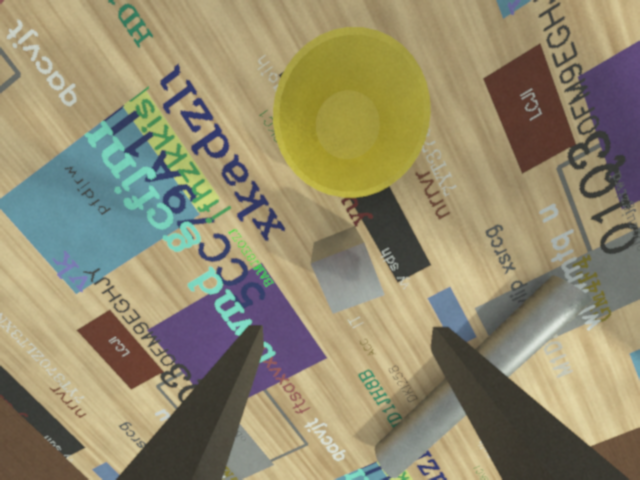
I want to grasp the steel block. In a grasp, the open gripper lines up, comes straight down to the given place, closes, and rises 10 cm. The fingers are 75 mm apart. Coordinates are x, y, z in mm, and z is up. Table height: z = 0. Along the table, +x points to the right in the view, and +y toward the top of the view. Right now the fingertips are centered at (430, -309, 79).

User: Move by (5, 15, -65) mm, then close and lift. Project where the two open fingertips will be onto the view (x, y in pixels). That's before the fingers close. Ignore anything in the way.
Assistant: (291, 258) and (402, 258)

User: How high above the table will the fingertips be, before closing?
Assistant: 13 mm

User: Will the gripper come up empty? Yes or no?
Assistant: No
